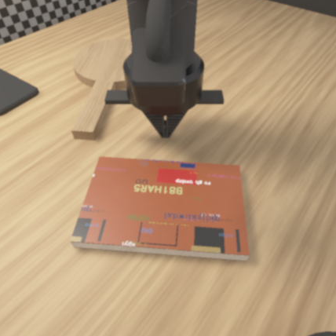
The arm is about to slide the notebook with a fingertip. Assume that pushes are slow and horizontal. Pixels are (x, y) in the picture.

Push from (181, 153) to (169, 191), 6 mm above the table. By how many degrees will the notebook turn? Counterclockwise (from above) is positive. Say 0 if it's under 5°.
0
